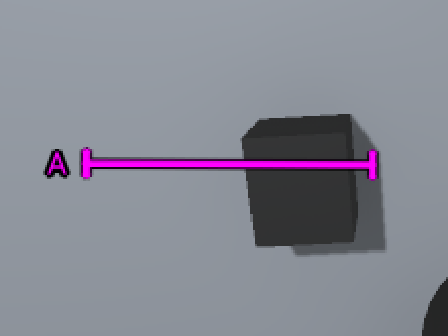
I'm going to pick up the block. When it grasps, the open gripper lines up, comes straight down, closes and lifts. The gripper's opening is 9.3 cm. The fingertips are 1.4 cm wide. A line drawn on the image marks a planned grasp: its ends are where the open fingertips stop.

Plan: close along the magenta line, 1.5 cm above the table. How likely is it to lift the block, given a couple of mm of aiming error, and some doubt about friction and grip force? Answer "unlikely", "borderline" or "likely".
likely
